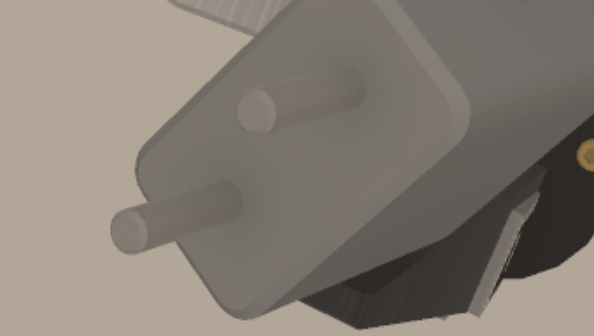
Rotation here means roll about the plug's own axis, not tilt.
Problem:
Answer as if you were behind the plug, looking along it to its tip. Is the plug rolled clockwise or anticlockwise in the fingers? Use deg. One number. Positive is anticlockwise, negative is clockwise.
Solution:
26.4
